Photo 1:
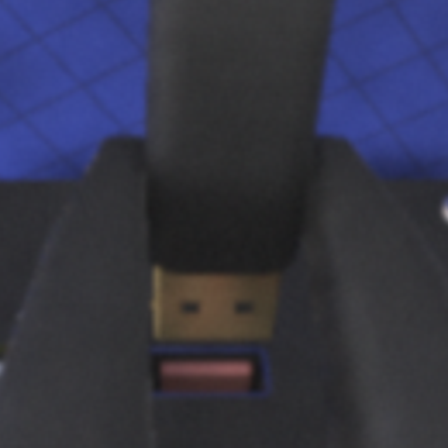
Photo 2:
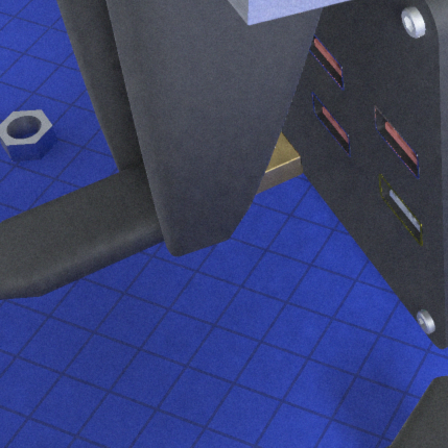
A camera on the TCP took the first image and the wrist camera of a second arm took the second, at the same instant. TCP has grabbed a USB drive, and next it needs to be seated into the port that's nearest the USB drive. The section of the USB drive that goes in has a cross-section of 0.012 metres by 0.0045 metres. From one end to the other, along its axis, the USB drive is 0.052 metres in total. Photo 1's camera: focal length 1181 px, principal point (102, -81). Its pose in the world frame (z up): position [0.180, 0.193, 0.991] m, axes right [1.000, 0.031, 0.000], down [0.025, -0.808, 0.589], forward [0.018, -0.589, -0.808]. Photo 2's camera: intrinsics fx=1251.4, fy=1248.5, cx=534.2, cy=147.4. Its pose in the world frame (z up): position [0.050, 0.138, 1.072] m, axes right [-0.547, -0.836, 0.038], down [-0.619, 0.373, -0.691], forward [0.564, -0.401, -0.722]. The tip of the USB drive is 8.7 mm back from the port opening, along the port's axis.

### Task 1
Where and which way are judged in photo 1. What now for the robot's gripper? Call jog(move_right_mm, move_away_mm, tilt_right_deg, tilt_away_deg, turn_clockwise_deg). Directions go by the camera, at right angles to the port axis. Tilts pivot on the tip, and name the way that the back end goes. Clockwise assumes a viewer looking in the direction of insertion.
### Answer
jog(-0.1, -0.1, 0, 0, 0)
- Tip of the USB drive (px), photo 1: (212, 322)
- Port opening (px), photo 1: (206, 372)
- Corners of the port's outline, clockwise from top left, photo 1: (148, 351), (262, 351), (267, 393), (149, 393)
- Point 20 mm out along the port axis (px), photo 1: (217, 253)
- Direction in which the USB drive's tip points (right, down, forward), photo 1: [0.00, 0.81, 0.59]
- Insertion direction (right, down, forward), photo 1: [0.00, 0.81, 0.59]
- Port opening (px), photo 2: (331, 124)
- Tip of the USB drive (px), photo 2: (286, 143)
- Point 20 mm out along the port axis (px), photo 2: (225, 170)
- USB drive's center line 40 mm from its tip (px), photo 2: (57, 242)
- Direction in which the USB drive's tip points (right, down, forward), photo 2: [0.82, -0.39, 0.42]
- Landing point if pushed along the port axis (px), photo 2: (330, 124)
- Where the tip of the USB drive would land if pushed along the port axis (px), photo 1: (208, 371)
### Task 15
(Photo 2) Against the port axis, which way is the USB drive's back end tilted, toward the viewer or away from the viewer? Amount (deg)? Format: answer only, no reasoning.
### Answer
0°
